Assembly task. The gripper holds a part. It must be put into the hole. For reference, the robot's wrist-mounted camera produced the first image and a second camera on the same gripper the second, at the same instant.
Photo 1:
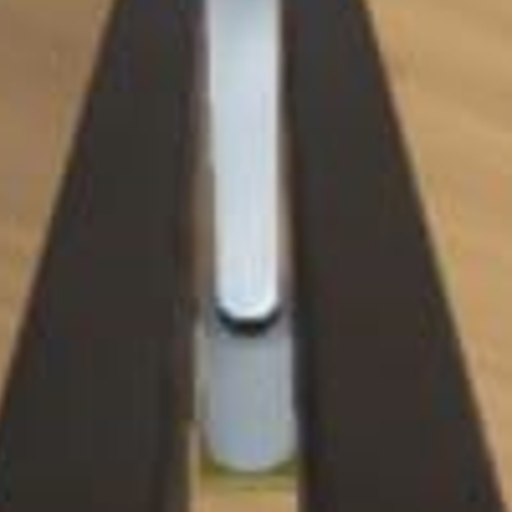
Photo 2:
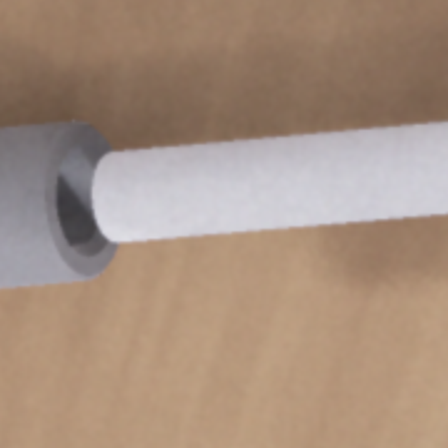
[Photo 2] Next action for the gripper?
It's lined up and straight, so slide it straight in.

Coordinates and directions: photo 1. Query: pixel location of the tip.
(248,293)

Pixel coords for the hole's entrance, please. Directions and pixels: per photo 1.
(248,306)

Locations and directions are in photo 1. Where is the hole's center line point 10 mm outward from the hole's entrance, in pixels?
(247,260)

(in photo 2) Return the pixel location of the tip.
(116,196)

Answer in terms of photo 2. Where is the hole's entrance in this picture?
(87,200)

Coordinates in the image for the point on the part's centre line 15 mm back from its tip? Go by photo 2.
(270,183)

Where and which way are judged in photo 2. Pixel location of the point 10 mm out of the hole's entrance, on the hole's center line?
(189,190)

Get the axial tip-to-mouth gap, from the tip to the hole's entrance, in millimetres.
3

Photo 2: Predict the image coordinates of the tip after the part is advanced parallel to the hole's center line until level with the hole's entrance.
(87,199)

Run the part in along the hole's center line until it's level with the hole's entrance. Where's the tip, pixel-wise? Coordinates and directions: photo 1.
(248,305)
